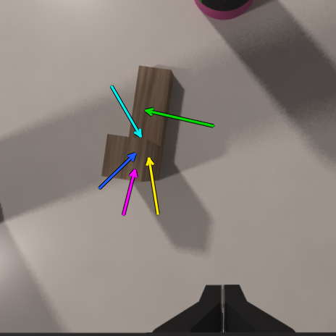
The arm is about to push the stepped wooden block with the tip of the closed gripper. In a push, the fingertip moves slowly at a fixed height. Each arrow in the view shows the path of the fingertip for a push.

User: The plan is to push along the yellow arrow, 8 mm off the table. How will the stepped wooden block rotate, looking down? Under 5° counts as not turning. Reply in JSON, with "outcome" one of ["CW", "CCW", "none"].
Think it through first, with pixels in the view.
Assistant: The push goes from (157, 213) to (149, 158).
In the view, it goes mostly up.
The center of mass is at (141, 141). Projected to the push's height, it's at (146, 143).
The push's line passes through the center of mass.
Pushing up, through the center of mass, slides it with almost no turn.
Answer: {"outcome": "none"}
